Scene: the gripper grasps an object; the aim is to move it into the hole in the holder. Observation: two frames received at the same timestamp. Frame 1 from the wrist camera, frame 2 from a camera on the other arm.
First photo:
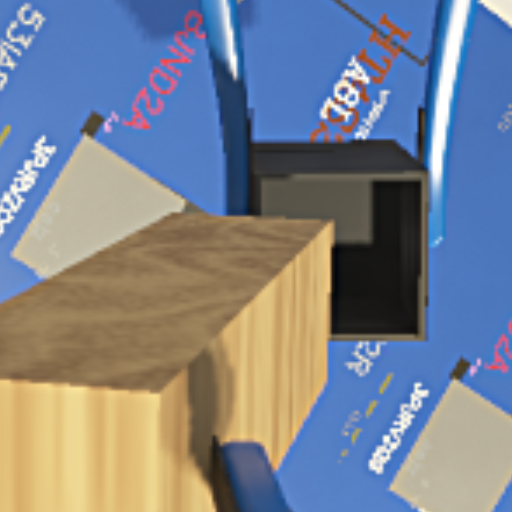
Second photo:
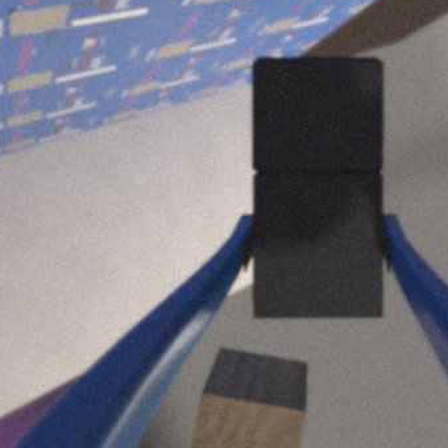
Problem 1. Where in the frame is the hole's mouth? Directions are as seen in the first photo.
[340, 257]

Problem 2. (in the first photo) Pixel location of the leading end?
[248, 296]

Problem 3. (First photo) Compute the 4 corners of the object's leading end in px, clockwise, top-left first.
[171, 212], [332, 220], [326, 381], [169, 368]

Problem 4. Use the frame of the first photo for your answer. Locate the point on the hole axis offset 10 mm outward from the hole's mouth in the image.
[344, 267]

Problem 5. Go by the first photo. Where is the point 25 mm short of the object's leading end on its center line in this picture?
[217, 327]

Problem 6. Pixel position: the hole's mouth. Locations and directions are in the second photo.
[319, 296]

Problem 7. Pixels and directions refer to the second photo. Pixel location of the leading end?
[259, 376]

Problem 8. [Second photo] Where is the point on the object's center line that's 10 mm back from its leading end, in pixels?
[252, 411]

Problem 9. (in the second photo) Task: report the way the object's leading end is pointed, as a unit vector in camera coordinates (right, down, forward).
[0.19, -0.98, -0.02]

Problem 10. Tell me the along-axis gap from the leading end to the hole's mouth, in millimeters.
23.4

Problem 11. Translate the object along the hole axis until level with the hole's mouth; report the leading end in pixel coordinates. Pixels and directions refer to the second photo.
[259, 293]

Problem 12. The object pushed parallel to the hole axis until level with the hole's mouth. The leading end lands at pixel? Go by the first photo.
[248, 271]

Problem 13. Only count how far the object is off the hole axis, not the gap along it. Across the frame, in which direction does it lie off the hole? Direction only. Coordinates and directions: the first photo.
left

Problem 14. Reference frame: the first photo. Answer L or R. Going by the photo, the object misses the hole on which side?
L

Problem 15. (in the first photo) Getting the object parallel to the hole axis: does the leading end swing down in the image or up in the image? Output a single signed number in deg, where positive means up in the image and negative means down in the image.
0

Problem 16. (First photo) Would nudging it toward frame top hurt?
No

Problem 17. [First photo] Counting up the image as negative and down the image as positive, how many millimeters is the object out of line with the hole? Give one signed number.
+2.8 mm

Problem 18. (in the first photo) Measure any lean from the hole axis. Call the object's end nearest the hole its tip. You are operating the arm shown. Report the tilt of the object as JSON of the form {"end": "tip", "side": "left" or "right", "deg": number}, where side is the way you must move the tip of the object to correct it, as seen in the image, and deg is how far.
{"end": "tip", "side": "left", "deg": 11}

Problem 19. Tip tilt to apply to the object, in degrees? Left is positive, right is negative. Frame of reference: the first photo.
+11°
